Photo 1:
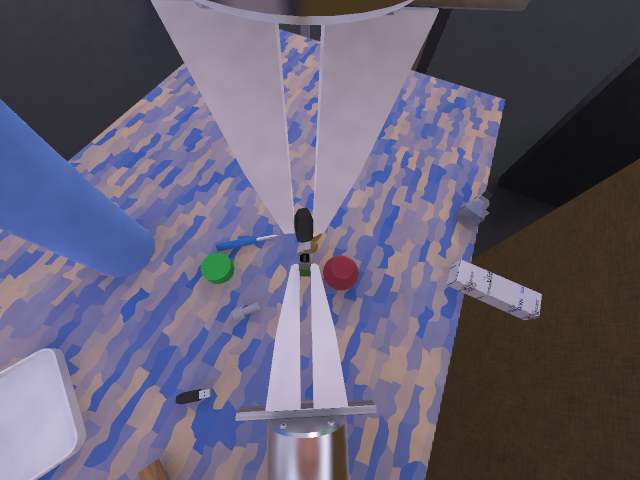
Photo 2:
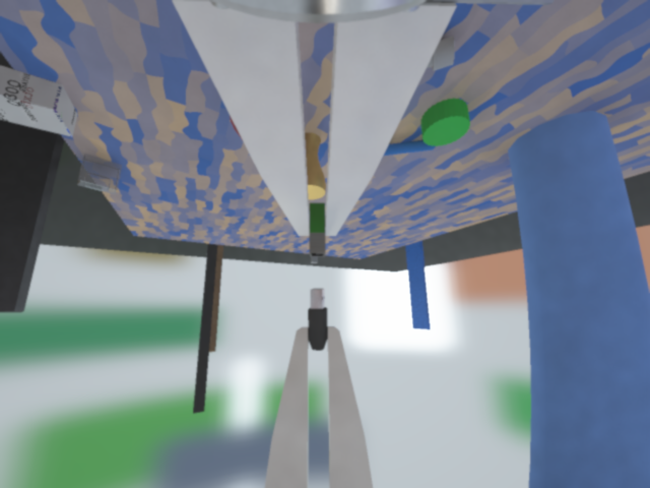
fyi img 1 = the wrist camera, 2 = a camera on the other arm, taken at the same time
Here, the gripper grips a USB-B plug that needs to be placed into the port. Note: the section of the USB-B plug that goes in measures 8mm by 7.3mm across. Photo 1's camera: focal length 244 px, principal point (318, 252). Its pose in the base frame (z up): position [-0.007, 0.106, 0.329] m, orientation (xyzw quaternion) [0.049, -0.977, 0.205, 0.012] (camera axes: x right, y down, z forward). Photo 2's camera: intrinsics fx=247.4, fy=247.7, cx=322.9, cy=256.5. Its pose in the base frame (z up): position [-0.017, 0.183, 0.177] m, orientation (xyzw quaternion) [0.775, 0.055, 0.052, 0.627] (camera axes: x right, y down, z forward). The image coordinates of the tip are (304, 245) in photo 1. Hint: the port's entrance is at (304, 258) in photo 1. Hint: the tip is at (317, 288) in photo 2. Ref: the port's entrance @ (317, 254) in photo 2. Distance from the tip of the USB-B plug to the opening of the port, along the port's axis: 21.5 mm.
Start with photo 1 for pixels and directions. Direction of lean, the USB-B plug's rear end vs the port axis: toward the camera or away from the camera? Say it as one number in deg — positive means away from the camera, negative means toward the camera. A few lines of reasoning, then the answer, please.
If it were straight, the USB-B plug would be seen about 25° from end-on
It's seen about 34° from end-on
Its rear end leans 34 - 25 = 9° away from the camera, so its tip points toward the camera
Answer: 9

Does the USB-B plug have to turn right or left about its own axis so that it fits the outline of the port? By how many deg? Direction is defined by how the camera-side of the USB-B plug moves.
left, 15°

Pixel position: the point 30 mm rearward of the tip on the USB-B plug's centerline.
(303, 219)

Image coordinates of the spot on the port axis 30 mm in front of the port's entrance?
(304, 242)

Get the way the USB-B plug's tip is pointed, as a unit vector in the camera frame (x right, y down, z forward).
[-0.03, 0.54, 0.84]

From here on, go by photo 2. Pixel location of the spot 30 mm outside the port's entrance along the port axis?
(317, 302)

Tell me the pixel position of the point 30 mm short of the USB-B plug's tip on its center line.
(318, 337)

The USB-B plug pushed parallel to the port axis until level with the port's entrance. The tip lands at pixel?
(317, 255)

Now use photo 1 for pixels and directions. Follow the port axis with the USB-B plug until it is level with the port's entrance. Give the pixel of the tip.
(304, 256)

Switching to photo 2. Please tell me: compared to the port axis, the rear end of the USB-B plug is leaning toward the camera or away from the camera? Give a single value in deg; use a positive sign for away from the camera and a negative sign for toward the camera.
10

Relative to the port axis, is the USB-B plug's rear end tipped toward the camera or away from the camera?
away
